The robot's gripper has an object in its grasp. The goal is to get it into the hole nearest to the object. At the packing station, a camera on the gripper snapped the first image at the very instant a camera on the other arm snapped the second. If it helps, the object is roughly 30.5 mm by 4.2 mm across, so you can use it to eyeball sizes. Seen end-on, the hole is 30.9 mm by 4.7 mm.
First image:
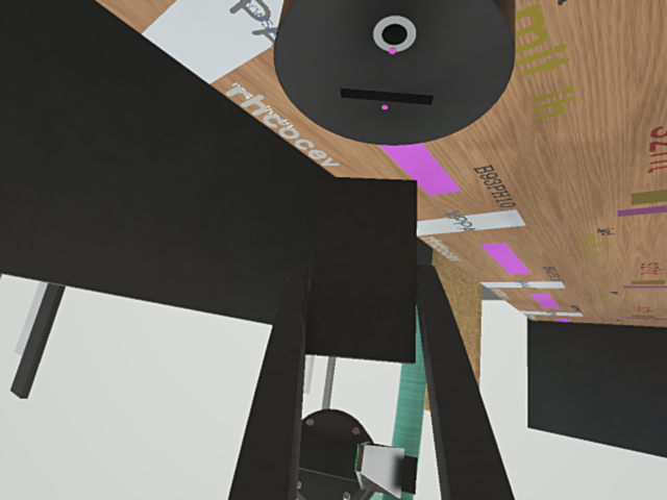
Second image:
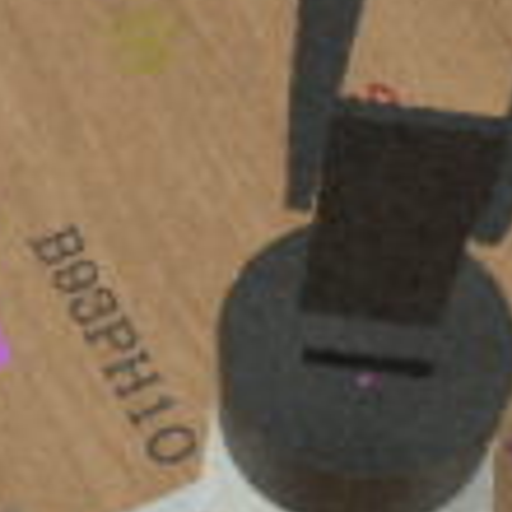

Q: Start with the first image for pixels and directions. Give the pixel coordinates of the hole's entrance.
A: [386, 96]

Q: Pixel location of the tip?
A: [369, 181]

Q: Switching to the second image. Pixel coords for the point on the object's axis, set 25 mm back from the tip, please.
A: [388, 234]

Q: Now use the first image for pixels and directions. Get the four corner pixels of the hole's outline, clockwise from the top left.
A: [340, 88], [434, 95], [431, 105], [340, 97]

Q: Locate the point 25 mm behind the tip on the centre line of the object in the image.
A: [365, 252]

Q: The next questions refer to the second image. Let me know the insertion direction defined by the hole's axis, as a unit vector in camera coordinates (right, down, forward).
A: [-0.01, 0.39, 0.92]

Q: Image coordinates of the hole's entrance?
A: [366, 362]

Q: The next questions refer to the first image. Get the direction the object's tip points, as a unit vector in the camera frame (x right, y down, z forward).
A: [0.09, -0.93, 0.35]

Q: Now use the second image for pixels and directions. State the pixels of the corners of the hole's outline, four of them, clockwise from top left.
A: [303, 346], [432, 361], [431, 378], [300, 363]

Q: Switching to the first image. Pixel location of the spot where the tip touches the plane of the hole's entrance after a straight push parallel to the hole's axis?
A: [378, 106]

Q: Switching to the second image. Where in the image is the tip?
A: [368, 312]

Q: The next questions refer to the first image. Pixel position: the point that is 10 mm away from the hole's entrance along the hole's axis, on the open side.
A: [383, 122]

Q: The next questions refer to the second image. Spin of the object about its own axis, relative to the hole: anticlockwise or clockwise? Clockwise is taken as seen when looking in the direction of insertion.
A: Anticlockwise

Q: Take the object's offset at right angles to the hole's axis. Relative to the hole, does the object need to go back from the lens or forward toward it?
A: Back from the lens, 5.7 mm.

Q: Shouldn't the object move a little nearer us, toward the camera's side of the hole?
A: No

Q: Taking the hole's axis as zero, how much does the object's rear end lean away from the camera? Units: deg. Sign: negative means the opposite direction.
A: 4.9

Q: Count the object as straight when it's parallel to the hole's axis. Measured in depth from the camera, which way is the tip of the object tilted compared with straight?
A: Toward the camera

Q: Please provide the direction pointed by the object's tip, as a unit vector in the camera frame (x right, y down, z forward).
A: [-0.07, 0.45, 0.89]

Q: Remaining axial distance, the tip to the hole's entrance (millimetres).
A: 28.9 mm

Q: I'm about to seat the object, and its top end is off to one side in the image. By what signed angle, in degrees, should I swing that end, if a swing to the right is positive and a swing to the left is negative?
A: -2.5°

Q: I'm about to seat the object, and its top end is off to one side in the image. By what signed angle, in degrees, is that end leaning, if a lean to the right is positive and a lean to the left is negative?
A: 2.5°

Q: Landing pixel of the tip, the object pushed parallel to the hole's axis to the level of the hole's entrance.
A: [355, 381]

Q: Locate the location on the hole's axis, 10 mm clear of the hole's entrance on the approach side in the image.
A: [371, 339]
